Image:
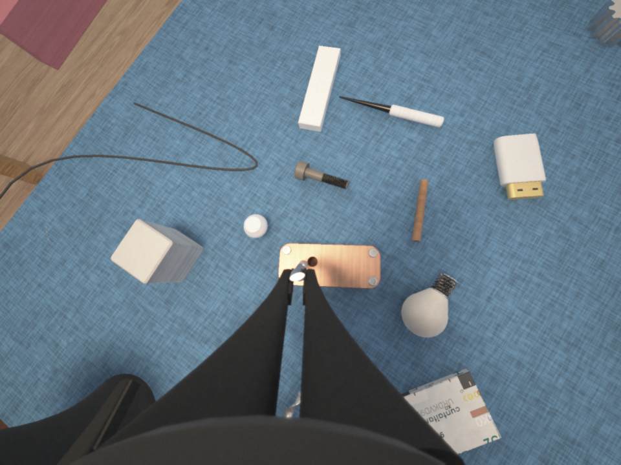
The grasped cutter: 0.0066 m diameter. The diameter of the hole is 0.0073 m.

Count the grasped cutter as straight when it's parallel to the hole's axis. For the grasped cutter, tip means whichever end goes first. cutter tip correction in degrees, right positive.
6
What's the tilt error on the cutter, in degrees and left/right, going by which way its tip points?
6° left
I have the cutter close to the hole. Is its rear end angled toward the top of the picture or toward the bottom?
Bottom
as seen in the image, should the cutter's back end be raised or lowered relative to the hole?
it should be raised.
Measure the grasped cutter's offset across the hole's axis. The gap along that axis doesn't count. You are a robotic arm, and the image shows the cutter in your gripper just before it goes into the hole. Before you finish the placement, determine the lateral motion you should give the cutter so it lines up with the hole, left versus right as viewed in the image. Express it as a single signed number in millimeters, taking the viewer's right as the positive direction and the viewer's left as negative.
+6.3 mm
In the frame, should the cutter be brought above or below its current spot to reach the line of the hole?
Above
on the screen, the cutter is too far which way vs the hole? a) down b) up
a
